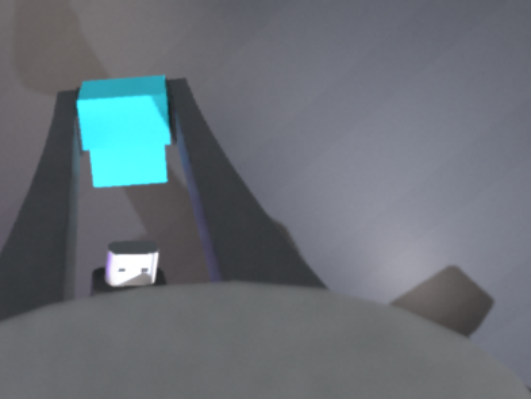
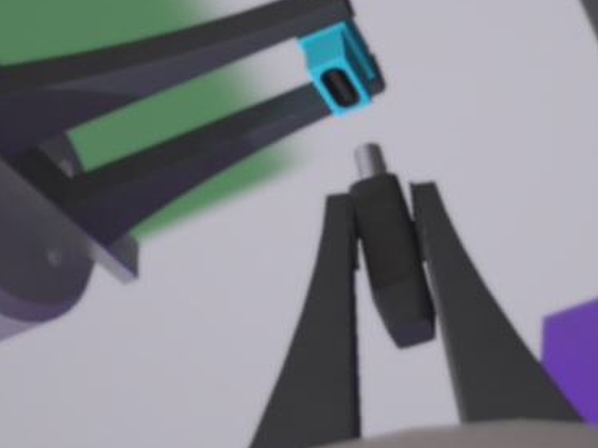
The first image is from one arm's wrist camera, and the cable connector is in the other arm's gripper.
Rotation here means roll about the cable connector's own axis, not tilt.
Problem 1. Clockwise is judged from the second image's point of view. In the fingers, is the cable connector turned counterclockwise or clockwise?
Counterclockwise
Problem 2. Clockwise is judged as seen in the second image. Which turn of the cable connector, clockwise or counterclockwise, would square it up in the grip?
Clockwise
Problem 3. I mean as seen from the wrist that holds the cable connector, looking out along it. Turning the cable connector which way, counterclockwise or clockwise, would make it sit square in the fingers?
Clockwise
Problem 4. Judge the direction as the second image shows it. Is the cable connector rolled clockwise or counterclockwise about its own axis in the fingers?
Counterclockwise
